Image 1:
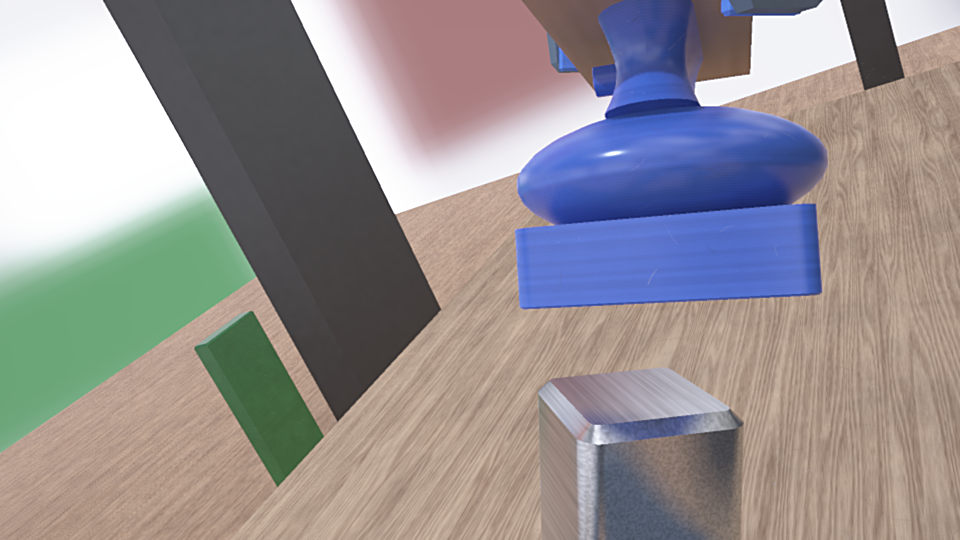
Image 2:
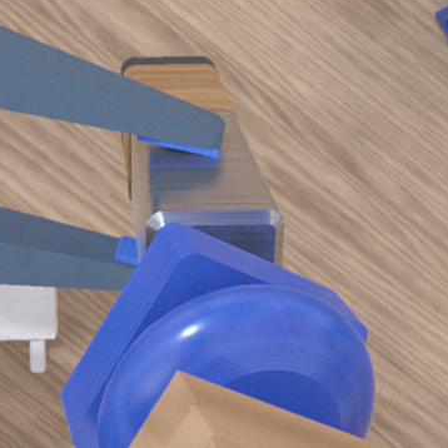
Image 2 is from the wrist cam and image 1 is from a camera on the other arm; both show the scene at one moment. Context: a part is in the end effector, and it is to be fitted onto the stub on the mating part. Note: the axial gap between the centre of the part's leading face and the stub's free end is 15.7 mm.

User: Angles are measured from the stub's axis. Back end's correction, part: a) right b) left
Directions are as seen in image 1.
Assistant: a

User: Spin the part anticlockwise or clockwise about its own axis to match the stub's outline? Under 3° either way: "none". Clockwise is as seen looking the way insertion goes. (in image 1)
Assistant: anticlockwise

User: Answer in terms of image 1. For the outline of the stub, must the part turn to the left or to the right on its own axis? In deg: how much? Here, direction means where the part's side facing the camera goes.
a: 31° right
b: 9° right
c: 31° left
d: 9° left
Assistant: a

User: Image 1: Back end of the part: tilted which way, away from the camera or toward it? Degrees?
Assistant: Away from the camera, 11°

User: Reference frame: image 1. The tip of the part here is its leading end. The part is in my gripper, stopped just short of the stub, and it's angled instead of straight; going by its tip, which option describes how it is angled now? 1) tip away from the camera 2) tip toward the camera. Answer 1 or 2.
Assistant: 2

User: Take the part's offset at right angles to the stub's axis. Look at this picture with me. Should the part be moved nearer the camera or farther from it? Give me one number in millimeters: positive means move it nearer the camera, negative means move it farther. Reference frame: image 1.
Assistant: -2.1 mm

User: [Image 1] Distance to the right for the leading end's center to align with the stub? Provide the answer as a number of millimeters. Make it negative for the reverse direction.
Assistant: -5.7

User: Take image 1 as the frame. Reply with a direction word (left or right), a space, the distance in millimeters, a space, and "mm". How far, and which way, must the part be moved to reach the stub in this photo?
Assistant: left 5.7 mm
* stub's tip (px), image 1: (633, 393)
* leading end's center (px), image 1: (672, 298)
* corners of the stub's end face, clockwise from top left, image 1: (547, 378), (667, 366), (733, 409), (591, 425)
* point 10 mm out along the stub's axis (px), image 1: (633, 331)
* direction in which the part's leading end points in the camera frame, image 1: [0.06, 1.00, -0.02]
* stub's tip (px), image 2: (215, 277)
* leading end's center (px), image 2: (201, 347)
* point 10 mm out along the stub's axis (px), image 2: (222, 306)
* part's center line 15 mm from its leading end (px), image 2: (232, 402)
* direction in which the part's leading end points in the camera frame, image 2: [-0.22, -0.34, 0.91]
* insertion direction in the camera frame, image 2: [-0.02, -0.33, 0.94]
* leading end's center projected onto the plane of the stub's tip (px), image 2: (191, 298)
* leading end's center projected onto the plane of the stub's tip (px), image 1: (671, 399)
